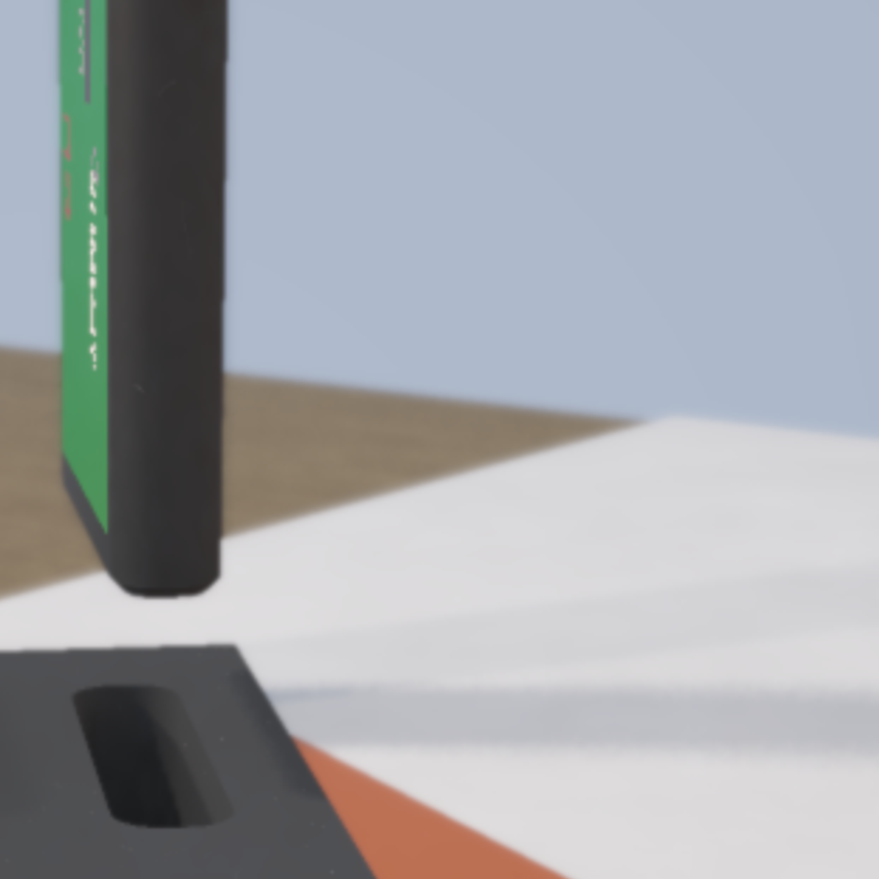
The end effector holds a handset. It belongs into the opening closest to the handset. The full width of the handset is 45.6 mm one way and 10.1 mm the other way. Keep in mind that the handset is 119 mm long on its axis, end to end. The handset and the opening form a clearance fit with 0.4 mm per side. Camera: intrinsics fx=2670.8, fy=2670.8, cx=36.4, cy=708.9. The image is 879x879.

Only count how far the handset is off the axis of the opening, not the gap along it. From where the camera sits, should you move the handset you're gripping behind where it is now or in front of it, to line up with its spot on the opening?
In front
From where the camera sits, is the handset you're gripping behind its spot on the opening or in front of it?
Behind
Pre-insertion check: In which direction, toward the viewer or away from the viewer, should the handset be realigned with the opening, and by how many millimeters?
Toward the viewer, 8.7 mm
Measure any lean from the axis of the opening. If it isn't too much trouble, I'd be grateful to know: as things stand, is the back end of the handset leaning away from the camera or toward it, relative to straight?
Toward
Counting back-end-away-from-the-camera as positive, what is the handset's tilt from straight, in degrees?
-2 degrees
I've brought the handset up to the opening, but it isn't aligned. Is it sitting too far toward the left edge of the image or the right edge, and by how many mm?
The left edge, 1.0 mm
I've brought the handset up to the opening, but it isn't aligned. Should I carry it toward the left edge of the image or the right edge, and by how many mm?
The right edge, 1.0 mm
